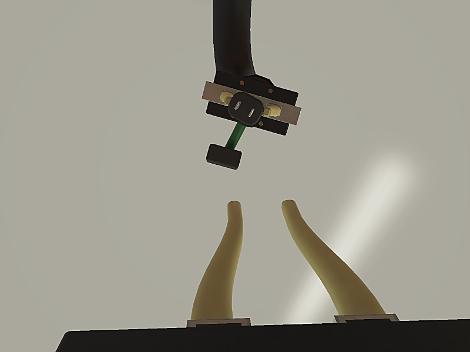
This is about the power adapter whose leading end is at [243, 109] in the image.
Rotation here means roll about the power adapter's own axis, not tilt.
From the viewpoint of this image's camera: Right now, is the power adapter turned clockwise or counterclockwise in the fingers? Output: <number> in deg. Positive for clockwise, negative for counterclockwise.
12
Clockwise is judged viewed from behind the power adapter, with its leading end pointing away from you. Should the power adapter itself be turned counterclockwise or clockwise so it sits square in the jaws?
clockwise
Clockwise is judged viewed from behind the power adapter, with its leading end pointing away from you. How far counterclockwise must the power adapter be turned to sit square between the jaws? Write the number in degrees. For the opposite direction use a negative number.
-12
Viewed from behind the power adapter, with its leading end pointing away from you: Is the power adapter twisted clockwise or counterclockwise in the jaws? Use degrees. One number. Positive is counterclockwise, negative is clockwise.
12
